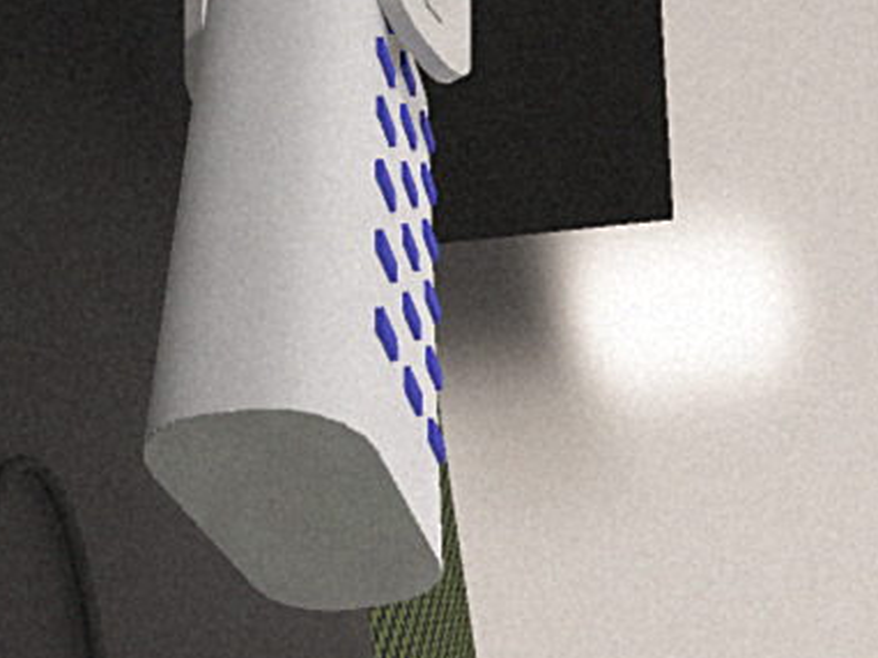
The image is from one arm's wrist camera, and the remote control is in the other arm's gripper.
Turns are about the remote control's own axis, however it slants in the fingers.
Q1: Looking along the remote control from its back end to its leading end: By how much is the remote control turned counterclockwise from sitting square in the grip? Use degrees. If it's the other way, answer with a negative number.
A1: 24.9
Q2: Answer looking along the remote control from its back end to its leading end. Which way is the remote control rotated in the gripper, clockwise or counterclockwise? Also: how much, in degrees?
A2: Counterclockwise, 24.9 degrees
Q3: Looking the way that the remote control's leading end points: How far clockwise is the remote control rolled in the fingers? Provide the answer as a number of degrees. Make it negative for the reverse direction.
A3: -24.9
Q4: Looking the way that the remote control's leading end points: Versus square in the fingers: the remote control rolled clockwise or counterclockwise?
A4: Counterclockwise
